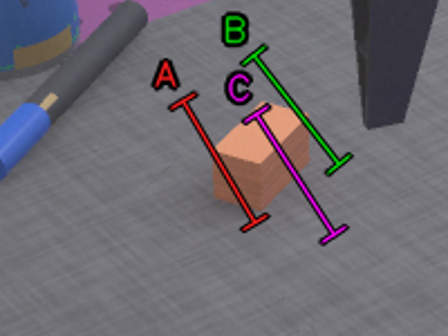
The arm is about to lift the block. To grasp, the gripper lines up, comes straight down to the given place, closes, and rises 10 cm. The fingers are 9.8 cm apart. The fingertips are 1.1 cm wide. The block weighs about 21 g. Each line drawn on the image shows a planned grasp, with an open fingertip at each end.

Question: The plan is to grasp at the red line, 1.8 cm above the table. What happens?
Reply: It slips out as the fingers close.
